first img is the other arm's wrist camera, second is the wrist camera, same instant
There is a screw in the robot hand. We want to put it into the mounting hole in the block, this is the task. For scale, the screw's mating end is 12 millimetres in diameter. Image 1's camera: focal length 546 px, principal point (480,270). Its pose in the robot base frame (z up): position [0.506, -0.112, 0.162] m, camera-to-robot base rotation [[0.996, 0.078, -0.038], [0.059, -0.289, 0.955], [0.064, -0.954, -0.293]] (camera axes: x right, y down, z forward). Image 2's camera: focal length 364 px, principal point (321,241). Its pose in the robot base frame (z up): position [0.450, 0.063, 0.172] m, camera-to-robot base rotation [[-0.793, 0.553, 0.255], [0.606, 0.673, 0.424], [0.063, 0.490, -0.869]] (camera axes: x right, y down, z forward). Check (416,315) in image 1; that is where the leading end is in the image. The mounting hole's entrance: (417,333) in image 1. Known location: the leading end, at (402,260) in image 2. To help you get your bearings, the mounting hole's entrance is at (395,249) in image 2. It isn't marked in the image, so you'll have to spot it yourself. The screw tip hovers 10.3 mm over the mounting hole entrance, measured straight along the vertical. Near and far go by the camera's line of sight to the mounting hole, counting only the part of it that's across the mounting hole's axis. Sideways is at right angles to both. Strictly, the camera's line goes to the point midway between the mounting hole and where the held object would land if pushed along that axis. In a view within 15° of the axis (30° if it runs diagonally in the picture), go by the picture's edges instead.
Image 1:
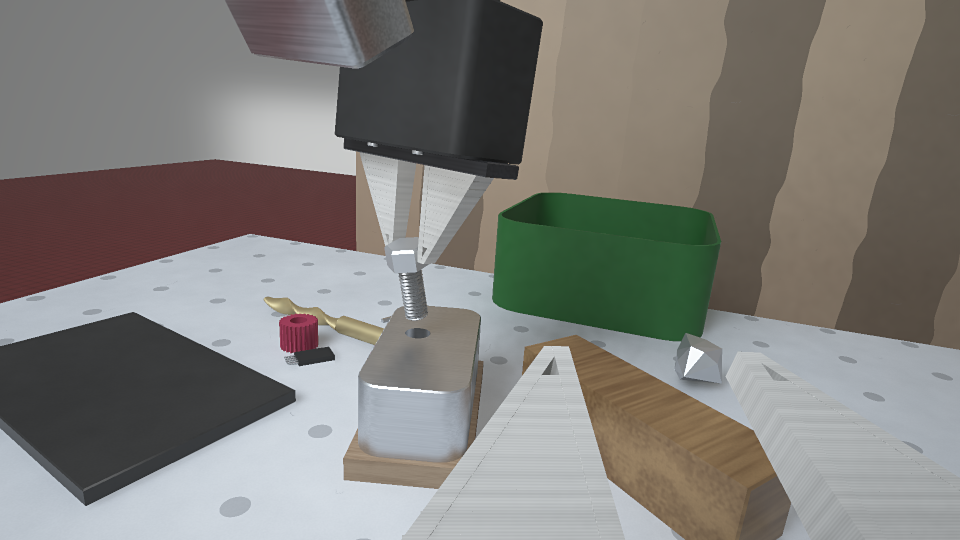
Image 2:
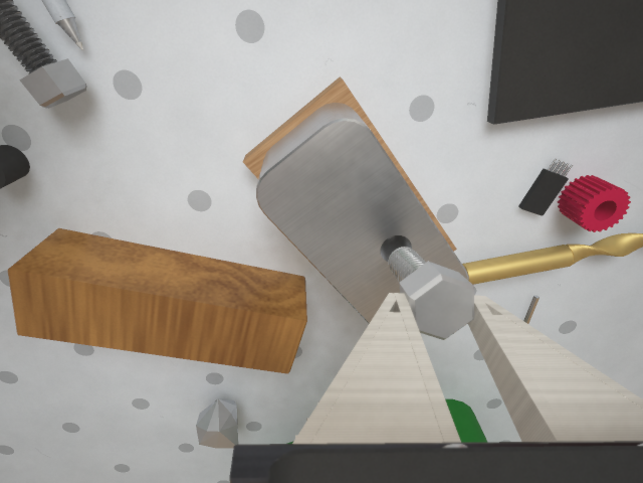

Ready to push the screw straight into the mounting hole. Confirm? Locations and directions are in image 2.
No. Tilt the screw's tail end 6° to the left and 10° away from the viewer, pivoting on its leading end. Shift the screw 0.5 mm to the left and 0.9 mm away from the viewer. Then guide it straight in.
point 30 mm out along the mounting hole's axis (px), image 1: (419,278)
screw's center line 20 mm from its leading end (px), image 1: (411,280)
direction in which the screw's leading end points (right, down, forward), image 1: [0.09, 0.90, 0.42]
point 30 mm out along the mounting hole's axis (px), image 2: (417,294)
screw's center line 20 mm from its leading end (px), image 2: (420,281)
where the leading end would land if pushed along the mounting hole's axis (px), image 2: (396,247)
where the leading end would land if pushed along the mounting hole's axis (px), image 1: (416,333)
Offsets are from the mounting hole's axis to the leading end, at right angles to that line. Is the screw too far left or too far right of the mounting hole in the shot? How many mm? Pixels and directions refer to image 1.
Left, 0.8 mm
